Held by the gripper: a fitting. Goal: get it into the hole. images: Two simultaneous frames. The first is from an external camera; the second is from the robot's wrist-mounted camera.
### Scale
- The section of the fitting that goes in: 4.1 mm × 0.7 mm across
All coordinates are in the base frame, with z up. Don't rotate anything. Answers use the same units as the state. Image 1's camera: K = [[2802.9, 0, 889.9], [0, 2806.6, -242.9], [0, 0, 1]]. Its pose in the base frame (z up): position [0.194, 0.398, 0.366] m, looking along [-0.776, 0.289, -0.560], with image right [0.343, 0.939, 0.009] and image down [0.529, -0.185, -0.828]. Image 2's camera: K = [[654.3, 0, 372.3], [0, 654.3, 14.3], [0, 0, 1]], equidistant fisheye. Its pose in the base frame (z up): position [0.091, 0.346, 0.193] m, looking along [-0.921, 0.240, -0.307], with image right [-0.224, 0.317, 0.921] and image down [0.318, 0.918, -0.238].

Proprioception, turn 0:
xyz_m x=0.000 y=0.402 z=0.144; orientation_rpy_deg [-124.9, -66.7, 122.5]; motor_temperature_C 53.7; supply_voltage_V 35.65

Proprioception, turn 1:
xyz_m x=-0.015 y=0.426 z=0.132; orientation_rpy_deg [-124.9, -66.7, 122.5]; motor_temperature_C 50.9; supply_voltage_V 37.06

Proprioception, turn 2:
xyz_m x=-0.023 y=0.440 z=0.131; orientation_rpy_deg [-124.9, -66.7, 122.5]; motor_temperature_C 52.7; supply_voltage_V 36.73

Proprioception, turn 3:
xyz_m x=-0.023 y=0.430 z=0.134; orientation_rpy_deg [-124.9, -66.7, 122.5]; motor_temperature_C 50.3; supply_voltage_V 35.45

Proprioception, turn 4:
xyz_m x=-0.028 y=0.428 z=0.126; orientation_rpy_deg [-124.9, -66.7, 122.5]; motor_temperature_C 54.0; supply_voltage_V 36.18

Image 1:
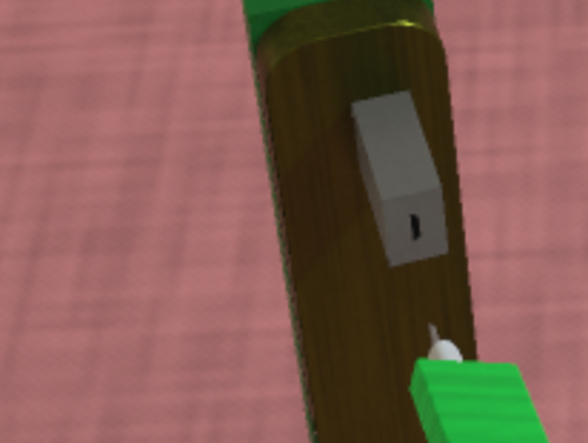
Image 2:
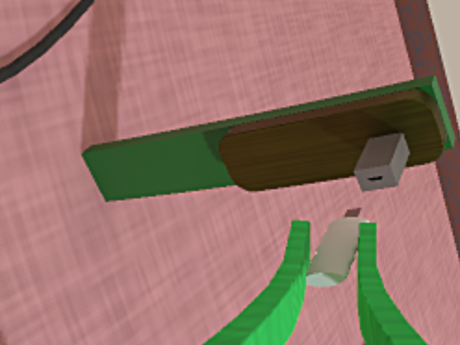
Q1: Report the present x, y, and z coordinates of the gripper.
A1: x=-0.028 y=0.428 z=0.126

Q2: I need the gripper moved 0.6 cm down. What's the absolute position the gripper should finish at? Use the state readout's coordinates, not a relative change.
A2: x=-0.028 y=0.428 z=0.120

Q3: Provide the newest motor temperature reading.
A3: 54.0 C
